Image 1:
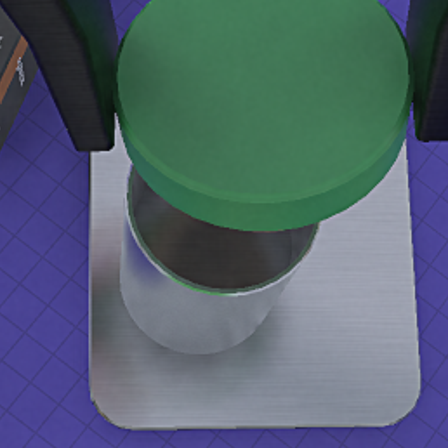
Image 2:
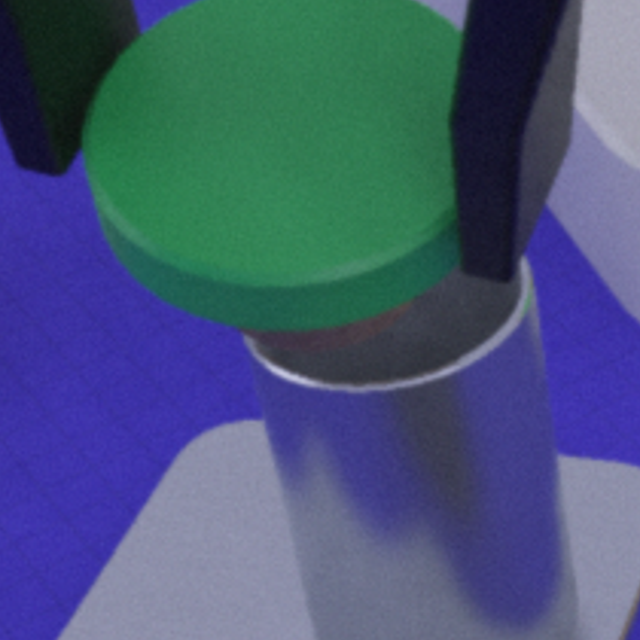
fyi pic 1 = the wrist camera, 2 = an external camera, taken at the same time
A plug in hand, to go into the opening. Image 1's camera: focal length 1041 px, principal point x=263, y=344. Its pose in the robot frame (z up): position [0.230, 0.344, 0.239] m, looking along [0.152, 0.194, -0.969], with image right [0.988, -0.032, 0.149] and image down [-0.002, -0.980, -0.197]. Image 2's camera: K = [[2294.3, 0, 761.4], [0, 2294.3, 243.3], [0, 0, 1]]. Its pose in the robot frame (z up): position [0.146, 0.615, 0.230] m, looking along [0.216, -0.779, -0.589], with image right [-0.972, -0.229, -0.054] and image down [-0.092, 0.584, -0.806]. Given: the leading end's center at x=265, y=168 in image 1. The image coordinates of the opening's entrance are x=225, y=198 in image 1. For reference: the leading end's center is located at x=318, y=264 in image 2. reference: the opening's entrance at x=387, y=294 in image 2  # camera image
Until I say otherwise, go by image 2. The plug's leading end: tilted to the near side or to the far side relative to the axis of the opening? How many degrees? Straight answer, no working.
16° to the far side
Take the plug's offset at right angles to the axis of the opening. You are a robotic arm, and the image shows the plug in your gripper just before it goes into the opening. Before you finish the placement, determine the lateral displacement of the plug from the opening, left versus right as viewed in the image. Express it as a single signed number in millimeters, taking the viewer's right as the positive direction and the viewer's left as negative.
-7.5 mm
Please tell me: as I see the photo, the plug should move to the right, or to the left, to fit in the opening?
To the right
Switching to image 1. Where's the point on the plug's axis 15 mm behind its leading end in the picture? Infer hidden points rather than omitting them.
x=264, y=116
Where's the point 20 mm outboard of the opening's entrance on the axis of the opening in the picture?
x=239, y=158
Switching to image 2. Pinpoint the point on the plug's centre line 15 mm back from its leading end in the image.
x=305, y=185
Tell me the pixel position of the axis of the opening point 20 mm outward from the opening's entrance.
x=361, y=161
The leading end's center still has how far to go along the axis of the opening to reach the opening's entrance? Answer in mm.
6.6 mm
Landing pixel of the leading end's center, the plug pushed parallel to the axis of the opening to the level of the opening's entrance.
x=327, y=307
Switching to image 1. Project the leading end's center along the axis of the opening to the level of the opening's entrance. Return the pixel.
x=260, y=180
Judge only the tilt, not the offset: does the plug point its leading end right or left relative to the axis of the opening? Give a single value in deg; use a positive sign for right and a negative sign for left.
13
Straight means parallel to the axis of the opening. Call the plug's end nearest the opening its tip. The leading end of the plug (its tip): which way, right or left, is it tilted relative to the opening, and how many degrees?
Right, 13°
